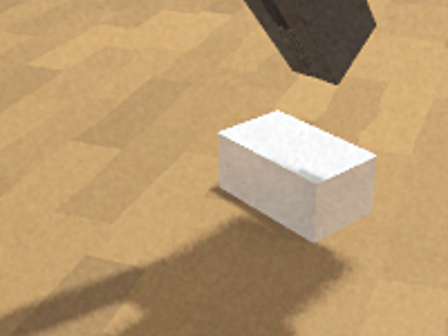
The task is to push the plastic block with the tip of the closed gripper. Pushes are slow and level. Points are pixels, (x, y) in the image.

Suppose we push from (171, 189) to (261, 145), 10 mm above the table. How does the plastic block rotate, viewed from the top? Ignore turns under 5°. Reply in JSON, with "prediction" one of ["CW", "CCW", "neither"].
{"prediction": "CW"}
